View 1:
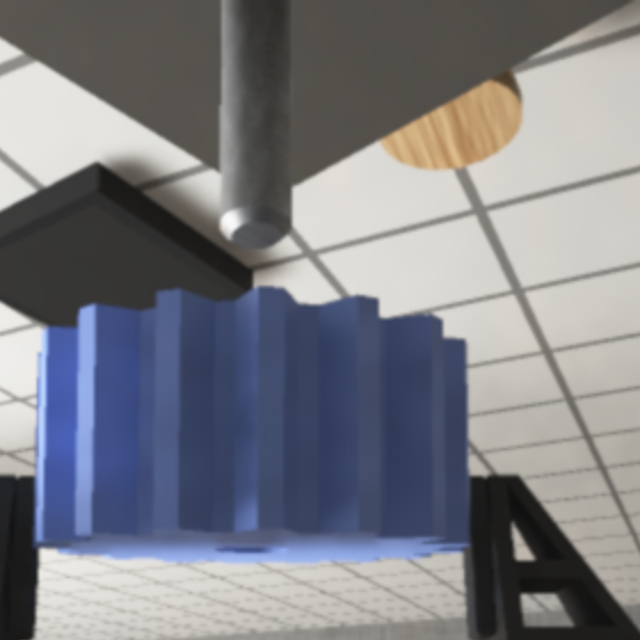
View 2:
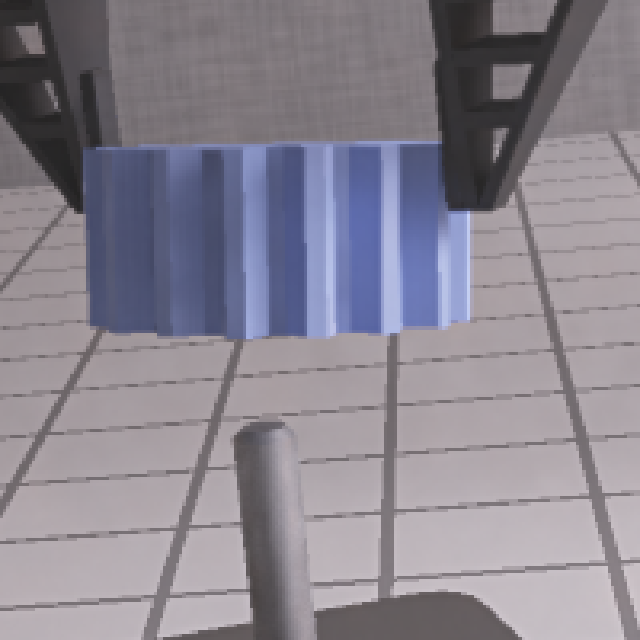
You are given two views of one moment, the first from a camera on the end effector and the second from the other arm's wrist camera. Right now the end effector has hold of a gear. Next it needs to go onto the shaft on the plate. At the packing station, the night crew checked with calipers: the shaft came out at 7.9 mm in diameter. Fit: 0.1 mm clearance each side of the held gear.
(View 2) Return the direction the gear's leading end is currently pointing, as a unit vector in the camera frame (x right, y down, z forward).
[0.02, 0.98, 0.19]
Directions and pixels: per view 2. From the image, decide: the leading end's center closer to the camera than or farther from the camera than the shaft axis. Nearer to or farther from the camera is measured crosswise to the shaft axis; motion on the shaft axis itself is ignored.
Farther
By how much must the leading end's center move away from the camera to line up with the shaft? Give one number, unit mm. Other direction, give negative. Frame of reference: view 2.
-5
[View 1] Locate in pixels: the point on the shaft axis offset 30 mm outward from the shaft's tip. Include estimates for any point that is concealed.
x=256, y=502
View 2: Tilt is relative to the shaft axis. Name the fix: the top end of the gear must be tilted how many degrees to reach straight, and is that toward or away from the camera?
7 degrees toward the camera
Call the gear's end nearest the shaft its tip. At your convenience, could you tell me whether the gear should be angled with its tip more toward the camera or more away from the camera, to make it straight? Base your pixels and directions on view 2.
Away
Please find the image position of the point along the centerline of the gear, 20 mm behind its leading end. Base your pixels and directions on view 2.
x=276, y=155
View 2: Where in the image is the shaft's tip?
x=263, y=426
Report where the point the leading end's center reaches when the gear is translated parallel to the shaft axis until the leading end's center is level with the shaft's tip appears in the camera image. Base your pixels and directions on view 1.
x=252, y=263
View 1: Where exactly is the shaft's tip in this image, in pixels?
x=256, y=236
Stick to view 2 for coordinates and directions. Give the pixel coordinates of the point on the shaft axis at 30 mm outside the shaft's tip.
x=237, y=182
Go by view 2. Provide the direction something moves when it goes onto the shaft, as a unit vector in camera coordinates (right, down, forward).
[0.10, 0.95, 0.31]
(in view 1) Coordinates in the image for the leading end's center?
x=252, y=359
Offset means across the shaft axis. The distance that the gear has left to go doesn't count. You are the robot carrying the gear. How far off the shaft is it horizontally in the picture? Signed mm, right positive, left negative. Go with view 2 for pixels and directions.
+3 mm
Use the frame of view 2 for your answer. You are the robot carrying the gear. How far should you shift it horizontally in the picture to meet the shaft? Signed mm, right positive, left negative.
-3 mm
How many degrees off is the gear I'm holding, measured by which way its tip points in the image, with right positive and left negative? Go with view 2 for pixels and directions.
-5°
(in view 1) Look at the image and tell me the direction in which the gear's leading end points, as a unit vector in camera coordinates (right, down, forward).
[0.00, -1.00, 0.08]
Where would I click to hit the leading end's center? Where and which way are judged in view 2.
x=279, y=320
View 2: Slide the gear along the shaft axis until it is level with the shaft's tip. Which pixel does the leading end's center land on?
x=288, y=414
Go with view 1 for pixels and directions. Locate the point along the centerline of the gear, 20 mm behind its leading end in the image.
x=251, y=539
